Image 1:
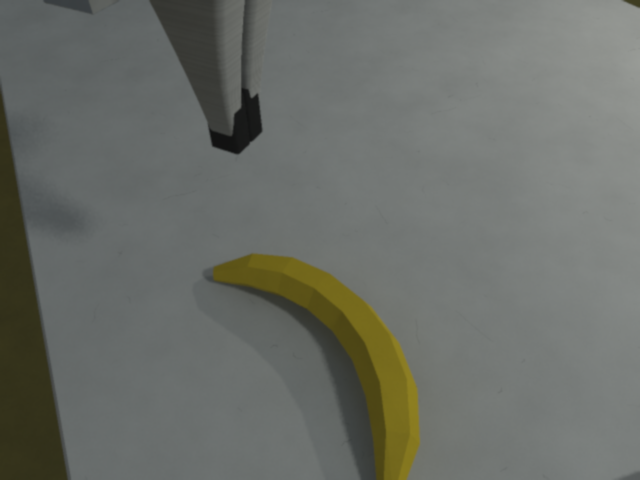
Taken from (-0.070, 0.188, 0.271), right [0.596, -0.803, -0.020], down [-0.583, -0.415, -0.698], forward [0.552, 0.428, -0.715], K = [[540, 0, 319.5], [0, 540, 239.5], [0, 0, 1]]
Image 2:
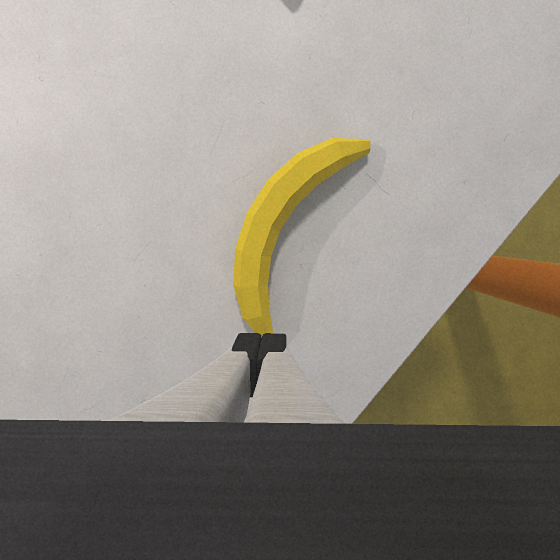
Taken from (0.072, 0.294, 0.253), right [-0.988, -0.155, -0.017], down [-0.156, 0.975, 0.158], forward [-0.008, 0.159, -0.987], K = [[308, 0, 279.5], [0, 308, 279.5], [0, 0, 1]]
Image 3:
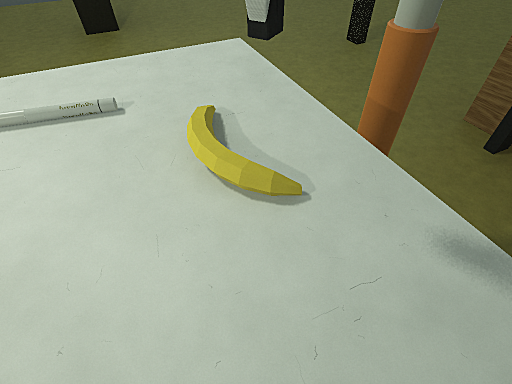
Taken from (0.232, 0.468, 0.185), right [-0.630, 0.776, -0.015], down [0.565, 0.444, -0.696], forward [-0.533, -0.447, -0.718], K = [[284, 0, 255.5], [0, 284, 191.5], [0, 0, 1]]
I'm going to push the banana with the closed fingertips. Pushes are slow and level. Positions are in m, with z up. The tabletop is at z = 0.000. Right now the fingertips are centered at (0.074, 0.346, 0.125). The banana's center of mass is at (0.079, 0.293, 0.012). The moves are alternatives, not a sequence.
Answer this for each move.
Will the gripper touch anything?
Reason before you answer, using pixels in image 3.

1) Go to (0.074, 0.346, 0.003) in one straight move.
Path of the gripper's tip: (265, 33) to (264, 174)
Height above the table: 0.125 m to 0.003 m
After 0.101 m, a finger hits the banana at (253, 161).
Answer: Yes

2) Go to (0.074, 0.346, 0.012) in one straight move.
Path of the gripper's tip: (265, 33) to (264, 167)
Height above the table: 0.125 m to 0.012 m
After 0.103 m, a finger hits the banana at (254, 162).
Answer: Yes

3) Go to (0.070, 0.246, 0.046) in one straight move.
Path of the gripper's tip: (265, 33) to (188, 98)
Height above the table: 0.125 m to 0.046 m
Nothing is in the way.
Answer: No

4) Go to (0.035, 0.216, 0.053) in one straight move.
Path of the gripper's tip: (265, 33) to (193, 72)
Height above the table: 0.125 m to 0.053 m
Nothing is in the way.
Answer: No

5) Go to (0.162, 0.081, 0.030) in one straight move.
Path of the gripper's tip: (265, 33) to (32, 100)
Height above the table: 0.125 m to 0.030 m
Nothing is in the way.
Answer: No
